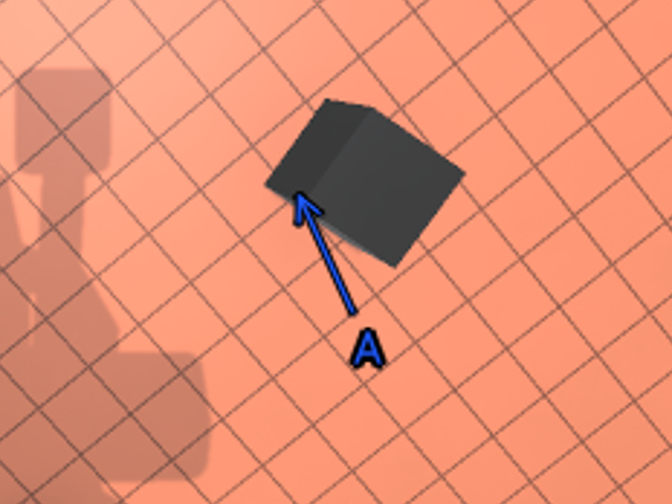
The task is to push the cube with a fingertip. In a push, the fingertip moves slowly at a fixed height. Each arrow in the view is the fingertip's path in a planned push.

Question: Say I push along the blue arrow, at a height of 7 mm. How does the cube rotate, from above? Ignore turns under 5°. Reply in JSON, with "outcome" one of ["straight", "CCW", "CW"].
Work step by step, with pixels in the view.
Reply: The push goes from (352, 312) to (299, 197).
In the view, it goes mostly up.
The center of mass is at (358, 179). Projected to the push's height, it's at (343, 173).
The push's line passes left of the center of mass.
Pushing up, left of the center of mass, turns it clockwise.
Answer: {"outcome": "CW"}
